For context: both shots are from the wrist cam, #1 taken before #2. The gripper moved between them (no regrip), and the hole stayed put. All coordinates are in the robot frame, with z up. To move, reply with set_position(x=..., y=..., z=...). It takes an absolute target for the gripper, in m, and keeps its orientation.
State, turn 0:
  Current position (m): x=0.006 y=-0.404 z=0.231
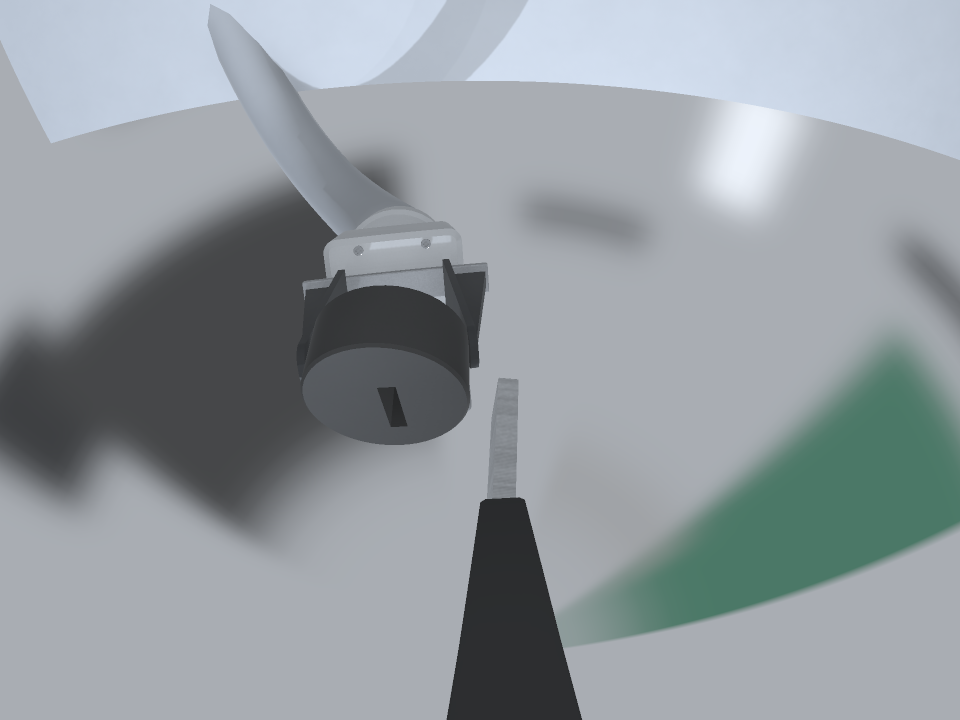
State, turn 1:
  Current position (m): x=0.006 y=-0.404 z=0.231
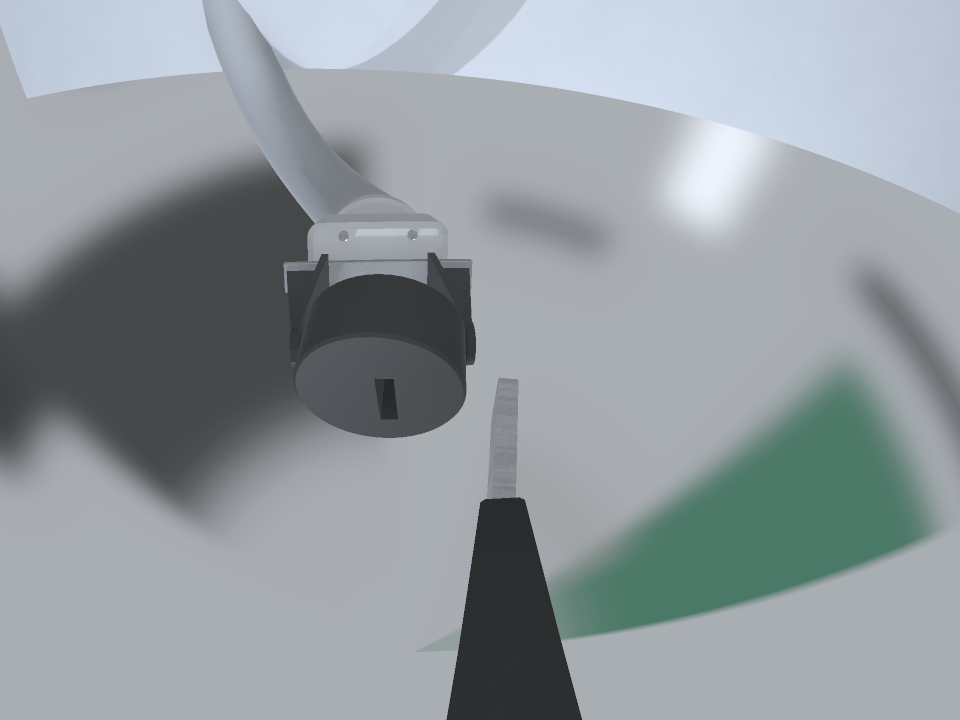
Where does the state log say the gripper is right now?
x=0.006 y=-0.404 z=0.231
